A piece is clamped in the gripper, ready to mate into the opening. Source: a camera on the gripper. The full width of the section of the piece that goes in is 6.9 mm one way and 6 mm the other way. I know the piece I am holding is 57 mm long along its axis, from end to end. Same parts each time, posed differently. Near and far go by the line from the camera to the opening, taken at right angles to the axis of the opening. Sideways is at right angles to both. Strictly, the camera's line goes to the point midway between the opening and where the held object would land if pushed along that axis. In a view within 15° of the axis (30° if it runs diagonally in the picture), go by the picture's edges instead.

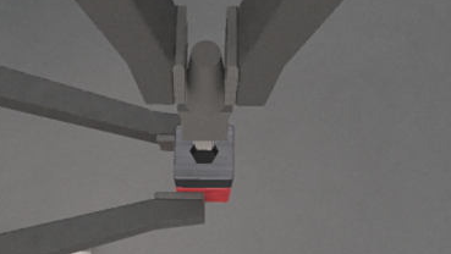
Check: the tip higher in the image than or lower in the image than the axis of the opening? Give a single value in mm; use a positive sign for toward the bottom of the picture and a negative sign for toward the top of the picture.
0.0
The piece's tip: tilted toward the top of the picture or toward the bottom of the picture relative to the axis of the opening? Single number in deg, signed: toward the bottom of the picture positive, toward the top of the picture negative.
0.0
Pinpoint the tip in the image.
(204, 138)
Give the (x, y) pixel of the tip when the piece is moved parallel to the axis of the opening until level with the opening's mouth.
(204, 151)
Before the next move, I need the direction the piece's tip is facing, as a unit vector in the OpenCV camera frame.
[-0.04, 0.33, 0.94]

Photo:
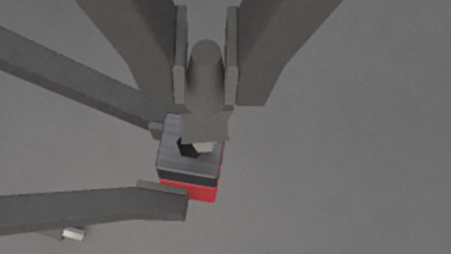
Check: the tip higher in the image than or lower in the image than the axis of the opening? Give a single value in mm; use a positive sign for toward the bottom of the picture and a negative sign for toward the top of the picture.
-0.2
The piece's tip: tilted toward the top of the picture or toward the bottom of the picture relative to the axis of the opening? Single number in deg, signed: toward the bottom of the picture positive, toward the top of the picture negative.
0.5
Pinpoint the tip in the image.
(204, 140)
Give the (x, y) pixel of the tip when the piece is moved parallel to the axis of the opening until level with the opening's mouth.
(203, 143)
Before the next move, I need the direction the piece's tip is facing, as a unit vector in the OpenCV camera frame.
[-0.04, 0.34, 0.94]

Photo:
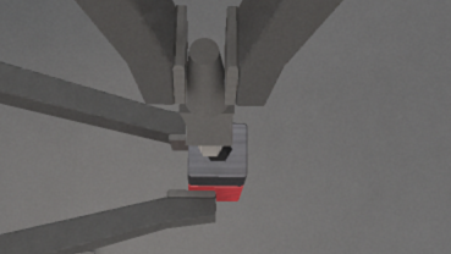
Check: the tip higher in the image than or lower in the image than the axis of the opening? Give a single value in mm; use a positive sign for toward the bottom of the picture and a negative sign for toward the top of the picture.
2.8
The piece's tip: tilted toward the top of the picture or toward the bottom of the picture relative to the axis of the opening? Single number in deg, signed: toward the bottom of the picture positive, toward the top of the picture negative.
1.3
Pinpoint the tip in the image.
(210, 144)
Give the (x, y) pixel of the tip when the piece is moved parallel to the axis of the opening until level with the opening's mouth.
(209, 158)
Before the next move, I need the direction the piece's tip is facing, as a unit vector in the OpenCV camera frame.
[-0.01, 0.36, 0.93]

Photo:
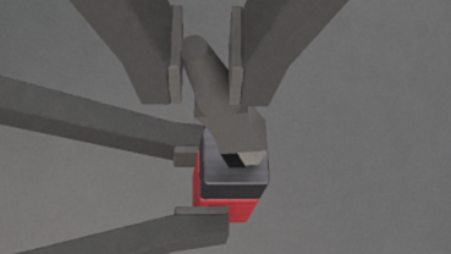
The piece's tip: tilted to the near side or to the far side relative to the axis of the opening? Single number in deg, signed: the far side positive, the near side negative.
8.5
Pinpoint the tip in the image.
(252, 153)
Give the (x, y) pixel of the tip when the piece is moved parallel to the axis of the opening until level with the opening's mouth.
(251, 155)
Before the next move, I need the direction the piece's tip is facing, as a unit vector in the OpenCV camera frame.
[0.21, 0.41, 0.89]

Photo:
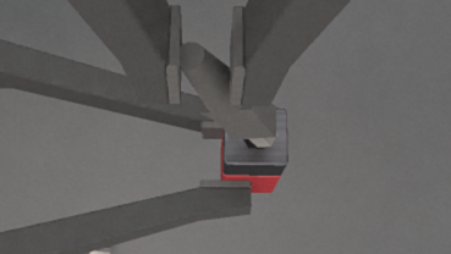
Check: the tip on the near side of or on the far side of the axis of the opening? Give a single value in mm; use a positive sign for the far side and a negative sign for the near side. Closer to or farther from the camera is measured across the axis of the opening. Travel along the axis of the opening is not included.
-0.8
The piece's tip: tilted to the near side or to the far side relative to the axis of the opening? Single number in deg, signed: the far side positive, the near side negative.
6.7
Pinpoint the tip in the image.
(264, 135)
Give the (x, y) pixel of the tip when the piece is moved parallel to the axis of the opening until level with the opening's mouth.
(262, 140)
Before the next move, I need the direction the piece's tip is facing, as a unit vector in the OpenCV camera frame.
[0.27, 0.31, 0.91]

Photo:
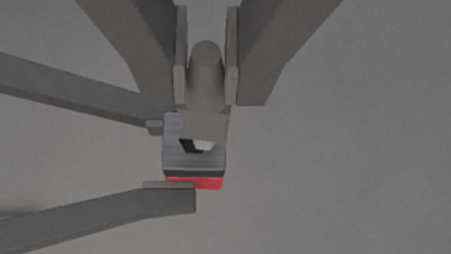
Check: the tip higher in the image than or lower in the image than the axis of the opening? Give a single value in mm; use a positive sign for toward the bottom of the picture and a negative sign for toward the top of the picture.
-0.2
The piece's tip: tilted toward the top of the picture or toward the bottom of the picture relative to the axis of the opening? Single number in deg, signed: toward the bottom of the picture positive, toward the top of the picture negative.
3.1
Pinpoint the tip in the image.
(204, 138)
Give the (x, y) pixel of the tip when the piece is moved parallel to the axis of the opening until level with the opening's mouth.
(204, 139)
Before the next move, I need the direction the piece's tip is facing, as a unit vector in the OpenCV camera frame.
[-0.04, 0.33, 0.94]

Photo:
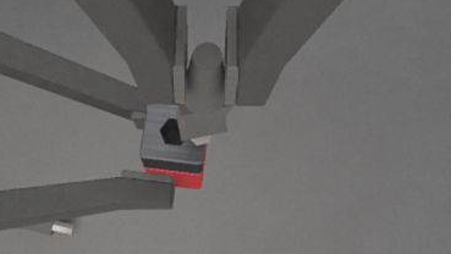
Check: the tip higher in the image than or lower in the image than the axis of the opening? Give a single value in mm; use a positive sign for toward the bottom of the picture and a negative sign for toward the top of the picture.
0.9
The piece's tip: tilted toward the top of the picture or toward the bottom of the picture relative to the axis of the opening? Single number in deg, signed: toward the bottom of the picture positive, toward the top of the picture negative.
-1.2
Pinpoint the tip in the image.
(200, 133)
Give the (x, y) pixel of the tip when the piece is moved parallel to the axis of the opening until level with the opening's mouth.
(200, 135)
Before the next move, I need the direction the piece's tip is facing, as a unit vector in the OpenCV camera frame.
[-0.06, 0.29, 0.95]

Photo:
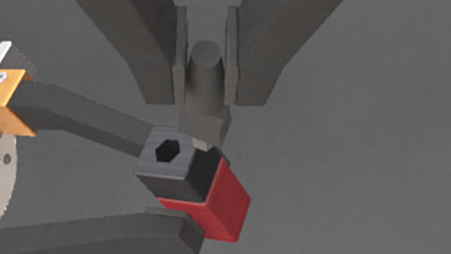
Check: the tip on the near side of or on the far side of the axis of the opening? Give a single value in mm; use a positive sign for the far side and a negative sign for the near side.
-7.1
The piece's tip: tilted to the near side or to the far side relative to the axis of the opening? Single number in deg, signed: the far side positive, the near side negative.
30.1
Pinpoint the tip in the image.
(204, 138)
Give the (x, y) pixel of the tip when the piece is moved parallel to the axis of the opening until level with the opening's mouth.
(209, 145)
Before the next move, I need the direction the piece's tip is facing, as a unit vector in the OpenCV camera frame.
[-0.04, 0.33, 0.94]
